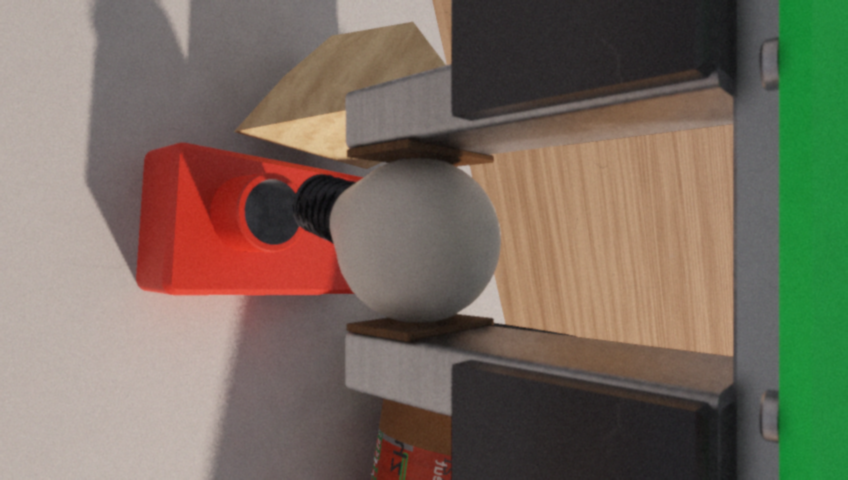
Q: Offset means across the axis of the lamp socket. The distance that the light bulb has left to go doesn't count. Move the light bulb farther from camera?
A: No
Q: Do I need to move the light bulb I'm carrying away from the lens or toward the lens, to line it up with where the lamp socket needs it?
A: I need to move it toward the lens.
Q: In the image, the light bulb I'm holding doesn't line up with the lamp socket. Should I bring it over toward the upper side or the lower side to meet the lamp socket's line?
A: lower
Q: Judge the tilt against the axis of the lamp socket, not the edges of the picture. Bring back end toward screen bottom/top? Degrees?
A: Toward screen top, 15°
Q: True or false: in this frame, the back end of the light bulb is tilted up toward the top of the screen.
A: False
